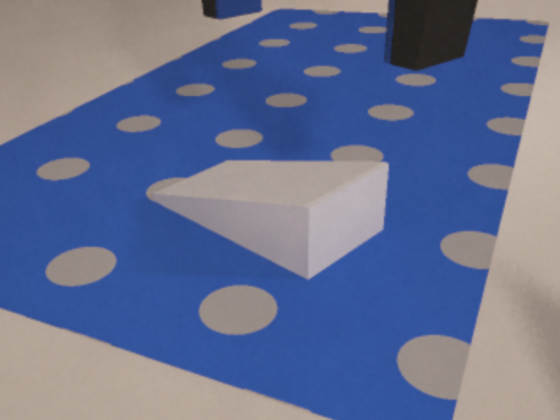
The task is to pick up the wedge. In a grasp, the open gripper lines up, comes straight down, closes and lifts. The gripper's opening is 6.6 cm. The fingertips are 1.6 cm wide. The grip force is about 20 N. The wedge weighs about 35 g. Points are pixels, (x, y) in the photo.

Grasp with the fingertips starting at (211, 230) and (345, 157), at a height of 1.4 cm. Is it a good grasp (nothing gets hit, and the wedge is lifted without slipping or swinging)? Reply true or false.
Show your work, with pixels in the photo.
Way in: clear.
The fingers overlap it by 0.6 cm from their tips.
Width at the pads: 3.7 cm
Once gripped, the pads press on it head-on.
Weight: about 35 g
Center of mass: (281, 202), 0.2 cm horizontally from the middle of where it's gripped
The pads can hold that.
Answer: true
